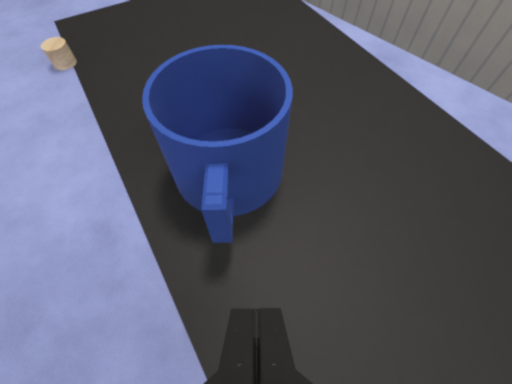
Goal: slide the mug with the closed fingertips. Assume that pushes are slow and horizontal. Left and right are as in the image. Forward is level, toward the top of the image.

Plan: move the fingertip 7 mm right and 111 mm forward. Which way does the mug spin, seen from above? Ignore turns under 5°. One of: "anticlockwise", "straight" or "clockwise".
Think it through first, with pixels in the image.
The push goes from (256, 332) to (268, 128).
In the image, it goes mostly up.
The center of mass is at (225, 148). Projected to the push's height, it's at (221, 121).
The push's line passes right of the center of mass.
Pushing up, right of the center of mass, turns it counterclockwise.
Answer: anticlockwise

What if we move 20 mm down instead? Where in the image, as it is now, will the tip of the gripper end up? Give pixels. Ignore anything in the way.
(256, 337)

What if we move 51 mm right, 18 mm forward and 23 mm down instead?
(358, 298)
